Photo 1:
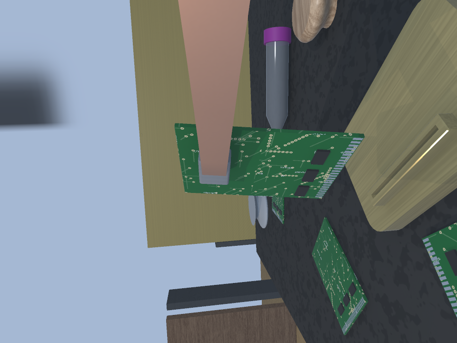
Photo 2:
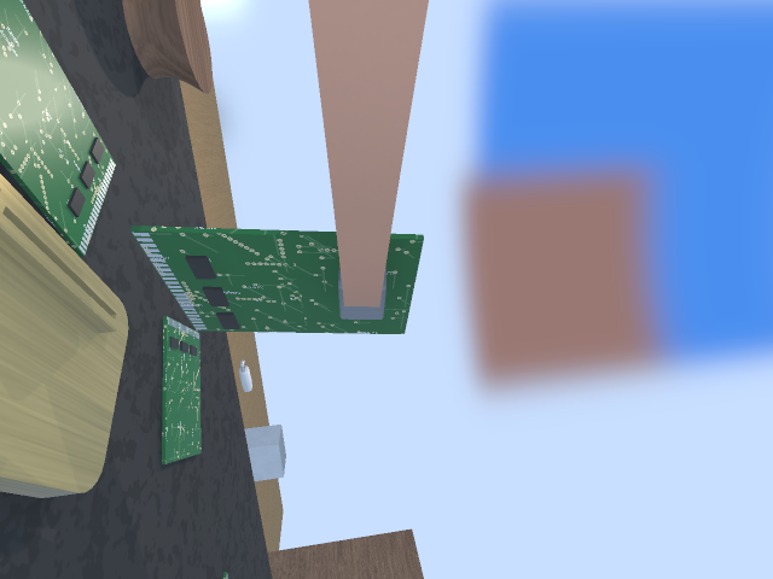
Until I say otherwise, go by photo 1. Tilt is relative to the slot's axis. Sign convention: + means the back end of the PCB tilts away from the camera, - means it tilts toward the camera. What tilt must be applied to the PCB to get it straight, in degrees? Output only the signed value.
-4
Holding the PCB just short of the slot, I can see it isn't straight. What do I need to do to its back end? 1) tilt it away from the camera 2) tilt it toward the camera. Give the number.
2
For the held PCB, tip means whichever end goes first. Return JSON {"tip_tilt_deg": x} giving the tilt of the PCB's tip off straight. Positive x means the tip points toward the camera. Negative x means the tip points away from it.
{"tip_tilt_deg": 4}
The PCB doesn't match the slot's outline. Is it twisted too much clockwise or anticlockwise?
clockwise
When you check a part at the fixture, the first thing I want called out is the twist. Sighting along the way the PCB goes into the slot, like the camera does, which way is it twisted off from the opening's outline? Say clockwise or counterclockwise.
clockwise
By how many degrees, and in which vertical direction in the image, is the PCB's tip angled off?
6° down
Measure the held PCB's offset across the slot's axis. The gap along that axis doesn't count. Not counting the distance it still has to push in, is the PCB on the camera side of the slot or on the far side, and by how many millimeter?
On the far side, 6.4 mm.
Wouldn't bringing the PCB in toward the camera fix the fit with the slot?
Yes
